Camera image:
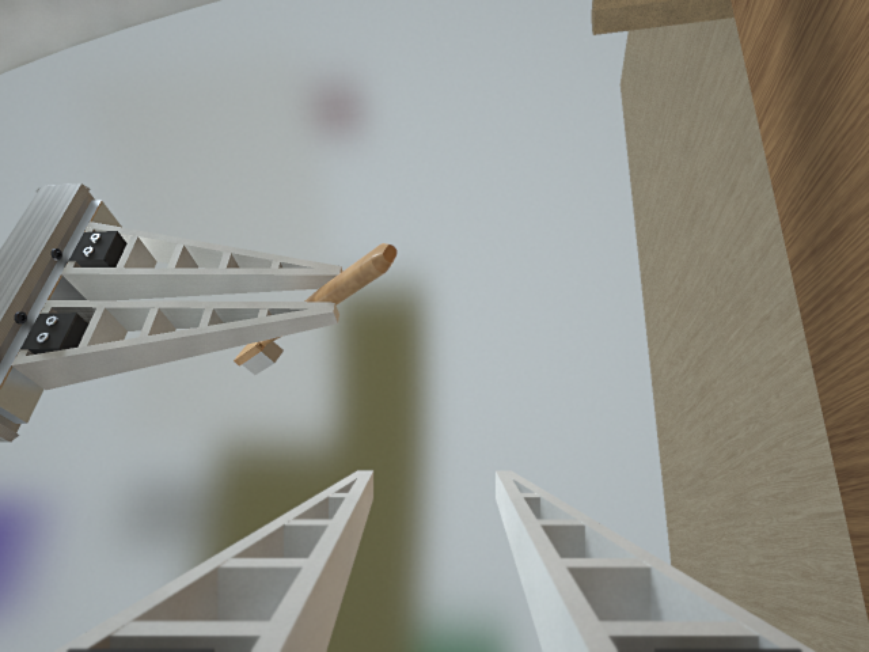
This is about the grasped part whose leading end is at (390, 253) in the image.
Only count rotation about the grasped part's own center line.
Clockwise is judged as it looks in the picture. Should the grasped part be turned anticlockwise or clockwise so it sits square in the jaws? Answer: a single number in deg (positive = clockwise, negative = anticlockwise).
-20
